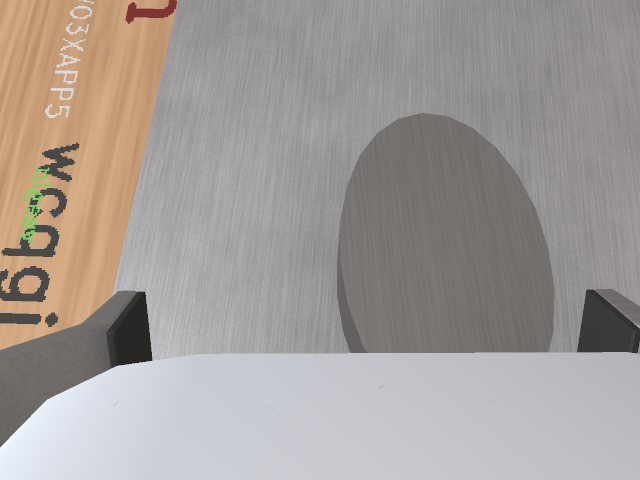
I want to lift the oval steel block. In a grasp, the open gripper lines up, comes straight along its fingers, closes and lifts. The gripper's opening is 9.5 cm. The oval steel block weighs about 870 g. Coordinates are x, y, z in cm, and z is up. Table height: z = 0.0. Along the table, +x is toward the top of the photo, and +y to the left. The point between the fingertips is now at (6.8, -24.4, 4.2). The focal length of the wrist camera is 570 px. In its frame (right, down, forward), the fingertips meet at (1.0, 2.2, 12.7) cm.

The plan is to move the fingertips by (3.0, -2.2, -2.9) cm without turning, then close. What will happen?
It's held firmly, and lifts cleanly.

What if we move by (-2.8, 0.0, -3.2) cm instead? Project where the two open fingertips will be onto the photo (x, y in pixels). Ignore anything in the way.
(173, 474) and (544, 472)

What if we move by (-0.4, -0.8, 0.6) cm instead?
(179, 354) and (631, 353)

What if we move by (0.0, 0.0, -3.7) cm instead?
(187, 368) and (523, 366)

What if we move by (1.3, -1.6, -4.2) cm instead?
(248, 325) and (566, 323)
